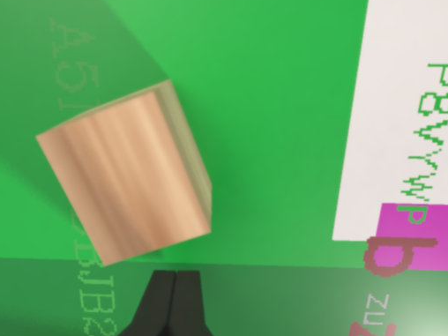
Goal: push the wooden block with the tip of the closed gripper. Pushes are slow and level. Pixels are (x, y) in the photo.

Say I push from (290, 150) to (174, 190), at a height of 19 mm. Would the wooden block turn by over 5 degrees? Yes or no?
Yes

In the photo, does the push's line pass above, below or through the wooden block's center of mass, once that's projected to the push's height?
Below it

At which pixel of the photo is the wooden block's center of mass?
(140, 164)

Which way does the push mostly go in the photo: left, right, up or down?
left
